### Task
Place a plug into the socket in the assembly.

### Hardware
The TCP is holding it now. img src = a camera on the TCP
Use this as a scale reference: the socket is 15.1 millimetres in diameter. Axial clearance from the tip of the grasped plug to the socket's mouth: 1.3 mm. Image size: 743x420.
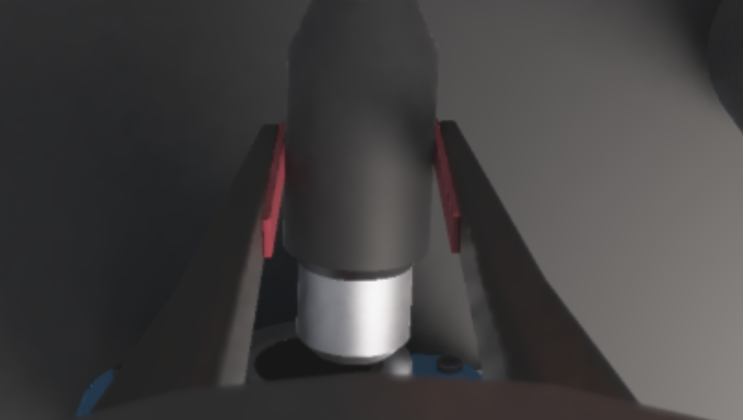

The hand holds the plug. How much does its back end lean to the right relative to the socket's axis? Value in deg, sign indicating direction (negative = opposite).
3
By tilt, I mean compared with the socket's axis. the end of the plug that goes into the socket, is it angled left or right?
left
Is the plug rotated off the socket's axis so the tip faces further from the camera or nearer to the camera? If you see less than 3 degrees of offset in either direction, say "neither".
neither
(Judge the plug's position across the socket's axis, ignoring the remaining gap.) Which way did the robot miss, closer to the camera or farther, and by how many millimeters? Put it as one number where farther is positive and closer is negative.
+1.2 mm
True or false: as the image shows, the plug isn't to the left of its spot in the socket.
True
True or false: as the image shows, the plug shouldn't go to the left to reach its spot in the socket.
False
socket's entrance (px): (313, 362)
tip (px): (352, 347)
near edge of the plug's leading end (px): (353, 364)
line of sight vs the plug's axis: 65 degrees
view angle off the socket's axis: 63 degrees
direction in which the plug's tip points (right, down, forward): [-0.03, 0.98, 0.21]
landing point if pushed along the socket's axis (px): (352, 356)
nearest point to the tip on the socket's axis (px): (313, 352)
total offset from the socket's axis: 5.1 mm
